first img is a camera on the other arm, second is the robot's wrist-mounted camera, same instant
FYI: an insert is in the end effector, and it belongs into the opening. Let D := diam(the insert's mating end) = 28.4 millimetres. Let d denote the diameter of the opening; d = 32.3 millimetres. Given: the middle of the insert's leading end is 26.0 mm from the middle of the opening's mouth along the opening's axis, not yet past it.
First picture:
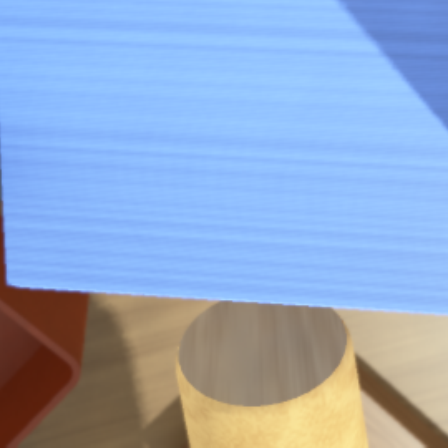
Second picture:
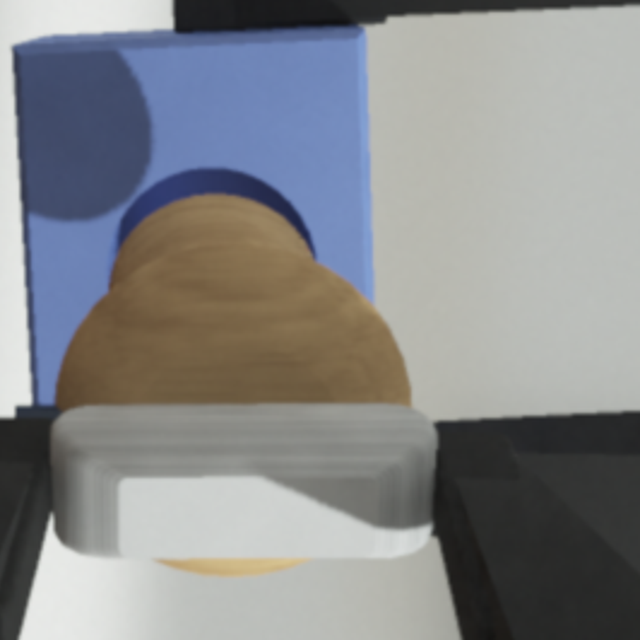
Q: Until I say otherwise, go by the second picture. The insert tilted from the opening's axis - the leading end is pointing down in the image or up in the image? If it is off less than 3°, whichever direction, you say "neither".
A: up

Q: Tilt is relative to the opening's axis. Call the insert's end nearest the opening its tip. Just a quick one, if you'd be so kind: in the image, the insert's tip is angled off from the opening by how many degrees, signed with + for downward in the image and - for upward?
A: -9.7°

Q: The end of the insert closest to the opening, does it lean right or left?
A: It leans left.

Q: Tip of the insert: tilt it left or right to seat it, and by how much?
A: Right by 3.5°

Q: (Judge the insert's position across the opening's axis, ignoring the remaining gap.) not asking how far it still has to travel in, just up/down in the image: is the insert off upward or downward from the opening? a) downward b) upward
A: b

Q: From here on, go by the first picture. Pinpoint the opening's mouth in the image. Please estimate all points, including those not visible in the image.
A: (282, 198)

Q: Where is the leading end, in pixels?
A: (261, 342)

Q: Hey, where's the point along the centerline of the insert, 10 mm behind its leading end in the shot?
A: (271, 397)

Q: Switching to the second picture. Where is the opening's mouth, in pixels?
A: (211, 272)

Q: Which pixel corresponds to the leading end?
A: (212, 291)

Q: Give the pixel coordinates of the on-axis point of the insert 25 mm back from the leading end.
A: (225, 371)

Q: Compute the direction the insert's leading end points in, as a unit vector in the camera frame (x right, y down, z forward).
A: [0.01, -0.27, 0.96]

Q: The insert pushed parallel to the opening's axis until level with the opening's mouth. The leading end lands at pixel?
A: (213, 254)

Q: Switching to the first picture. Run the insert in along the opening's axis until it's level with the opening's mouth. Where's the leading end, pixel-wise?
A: (265, 198)

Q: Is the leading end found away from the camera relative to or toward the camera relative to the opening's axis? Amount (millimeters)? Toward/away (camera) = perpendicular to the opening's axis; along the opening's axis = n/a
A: toward, 0.4 mm

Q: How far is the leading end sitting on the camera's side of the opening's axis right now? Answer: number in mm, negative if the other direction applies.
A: +0.4

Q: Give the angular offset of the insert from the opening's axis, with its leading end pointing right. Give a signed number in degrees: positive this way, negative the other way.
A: -9.9

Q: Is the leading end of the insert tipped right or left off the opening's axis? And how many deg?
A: left, 9.9°
